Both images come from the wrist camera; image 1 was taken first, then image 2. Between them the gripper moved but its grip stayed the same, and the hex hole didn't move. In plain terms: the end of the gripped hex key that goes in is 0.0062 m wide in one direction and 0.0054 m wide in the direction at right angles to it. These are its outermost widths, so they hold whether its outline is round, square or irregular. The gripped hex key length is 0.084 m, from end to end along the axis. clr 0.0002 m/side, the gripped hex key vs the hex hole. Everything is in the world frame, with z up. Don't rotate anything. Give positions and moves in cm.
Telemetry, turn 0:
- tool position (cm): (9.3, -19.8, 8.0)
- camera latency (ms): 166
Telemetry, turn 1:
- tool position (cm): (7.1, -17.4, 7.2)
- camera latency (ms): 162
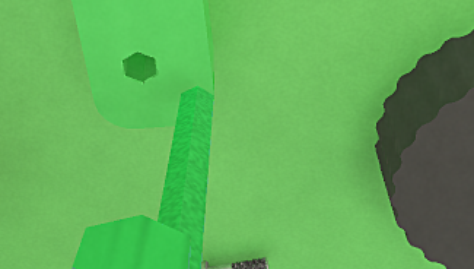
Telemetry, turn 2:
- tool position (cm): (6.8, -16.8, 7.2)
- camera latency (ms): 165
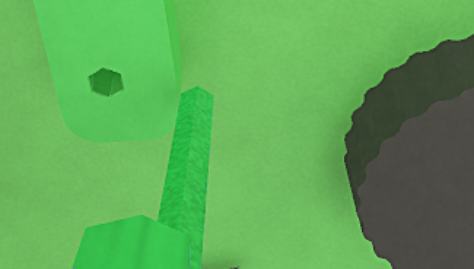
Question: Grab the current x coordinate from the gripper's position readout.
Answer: 6.8 cm
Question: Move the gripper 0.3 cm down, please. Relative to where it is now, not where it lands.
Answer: (0.0, 0.0, -0.3)
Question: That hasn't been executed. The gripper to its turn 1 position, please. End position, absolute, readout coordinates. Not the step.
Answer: (7.1, -17.4, 7.2)
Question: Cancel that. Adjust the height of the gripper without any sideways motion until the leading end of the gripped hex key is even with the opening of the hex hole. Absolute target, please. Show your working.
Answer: Now at (6.8, -16.8, 7.2)
Move by (0.0, 0.0, -0.8)
x: 6.8 + 0.0 = 6.8
y: -16.8 + 0.0 = -16.8
z: 7.2 - 0.8 = 6.4
Final answer: (6.8, -16.8, 6.4)
